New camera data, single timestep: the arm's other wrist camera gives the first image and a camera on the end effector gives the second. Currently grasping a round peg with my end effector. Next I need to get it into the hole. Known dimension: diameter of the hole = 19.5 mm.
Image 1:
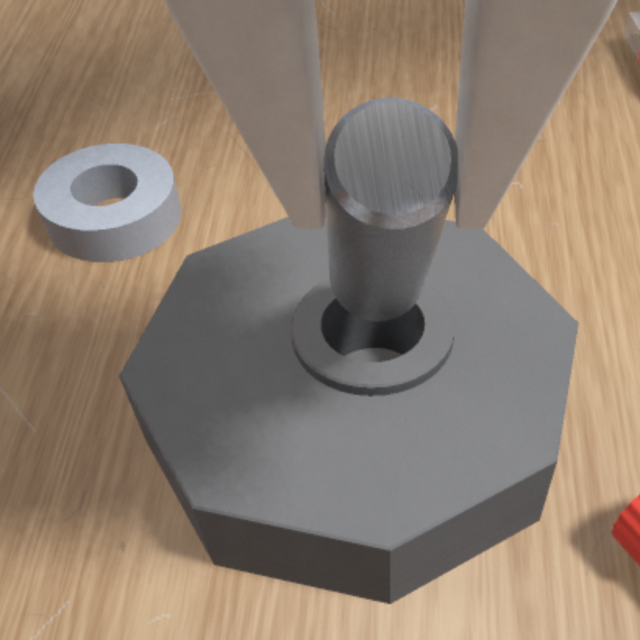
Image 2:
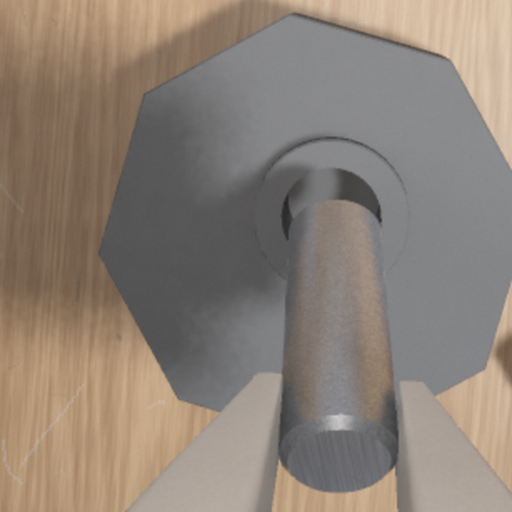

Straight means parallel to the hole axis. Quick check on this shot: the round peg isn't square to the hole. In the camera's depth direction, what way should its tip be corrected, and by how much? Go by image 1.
Toward the camera, 29°
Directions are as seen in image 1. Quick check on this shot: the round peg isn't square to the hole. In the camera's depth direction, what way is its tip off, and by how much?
Away from the camera, 29°
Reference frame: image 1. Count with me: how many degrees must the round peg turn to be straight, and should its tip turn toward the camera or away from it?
29 degrees, toward the camera.
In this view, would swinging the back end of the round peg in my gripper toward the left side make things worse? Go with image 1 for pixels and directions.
No
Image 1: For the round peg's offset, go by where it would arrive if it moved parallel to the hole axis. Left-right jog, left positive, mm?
0.9 mm
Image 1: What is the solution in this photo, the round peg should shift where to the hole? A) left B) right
A
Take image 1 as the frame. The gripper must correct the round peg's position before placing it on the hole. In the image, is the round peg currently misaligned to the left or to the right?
To the right
